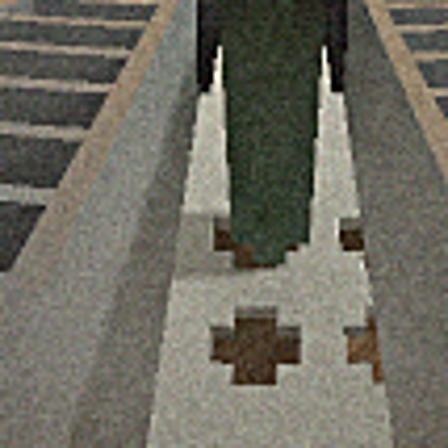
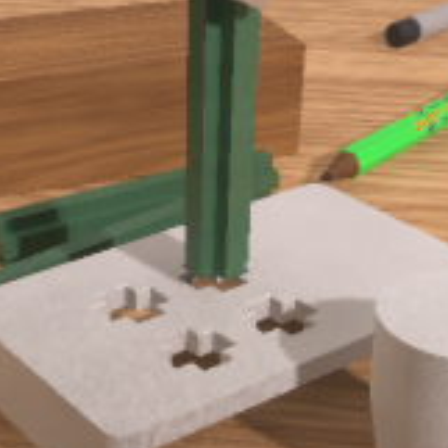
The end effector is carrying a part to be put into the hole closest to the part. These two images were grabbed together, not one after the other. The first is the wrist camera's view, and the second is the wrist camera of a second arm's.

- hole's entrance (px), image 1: (255, 233)
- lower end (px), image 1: (270, 233)
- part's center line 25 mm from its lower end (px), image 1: (271, 163)
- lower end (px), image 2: (216, 267)
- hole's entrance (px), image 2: (214, 273)
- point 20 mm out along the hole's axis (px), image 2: (216, 192)
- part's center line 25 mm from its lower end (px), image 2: (219, 162)
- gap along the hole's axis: 3.1 mm
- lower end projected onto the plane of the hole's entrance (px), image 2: (216, 280)
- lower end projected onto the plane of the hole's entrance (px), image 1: (270, 241)

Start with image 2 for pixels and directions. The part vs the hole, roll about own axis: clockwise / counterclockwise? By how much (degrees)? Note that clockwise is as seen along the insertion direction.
0°

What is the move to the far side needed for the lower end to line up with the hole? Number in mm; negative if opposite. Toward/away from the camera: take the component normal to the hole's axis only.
3.2

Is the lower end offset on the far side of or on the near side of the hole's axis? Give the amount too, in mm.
3.2 mm to the near side

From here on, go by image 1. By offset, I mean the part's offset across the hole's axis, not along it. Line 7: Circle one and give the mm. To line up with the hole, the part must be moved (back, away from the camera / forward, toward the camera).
Back, away from the camera, 1.7 mm

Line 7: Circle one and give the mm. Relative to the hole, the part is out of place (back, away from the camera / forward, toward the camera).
Forward, toward the camera, 1.7 mm
